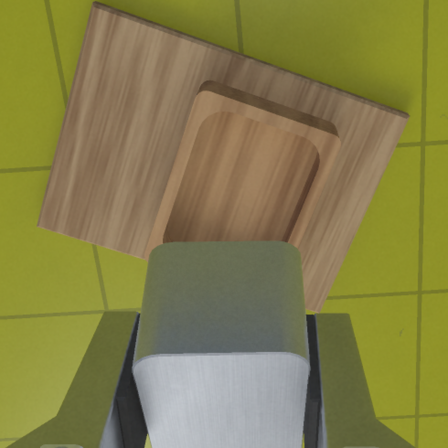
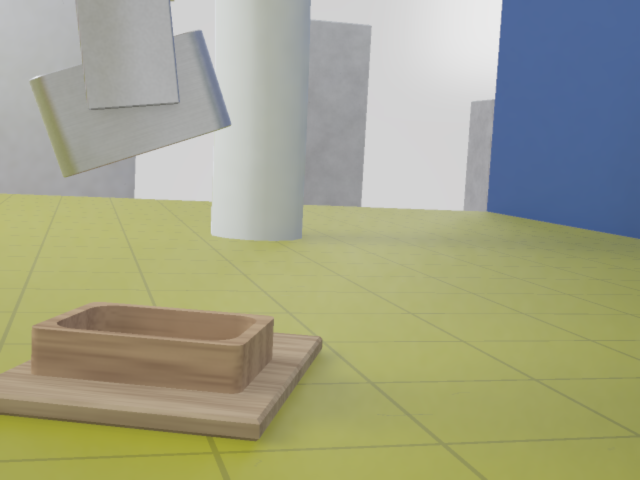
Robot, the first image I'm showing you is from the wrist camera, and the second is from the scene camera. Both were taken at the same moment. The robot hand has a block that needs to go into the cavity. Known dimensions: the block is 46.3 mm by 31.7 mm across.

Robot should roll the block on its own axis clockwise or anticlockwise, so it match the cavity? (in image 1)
clockwise
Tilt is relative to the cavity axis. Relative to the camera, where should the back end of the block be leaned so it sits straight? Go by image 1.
Toward the camera
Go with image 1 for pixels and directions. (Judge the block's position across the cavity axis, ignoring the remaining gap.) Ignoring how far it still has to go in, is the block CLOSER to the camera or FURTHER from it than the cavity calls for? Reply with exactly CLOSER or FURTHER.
FURTHER
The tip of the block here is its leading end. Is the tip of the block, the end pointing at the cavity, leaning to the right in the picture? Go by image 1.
No
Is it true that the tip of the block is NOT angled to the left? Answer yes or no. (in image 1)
no
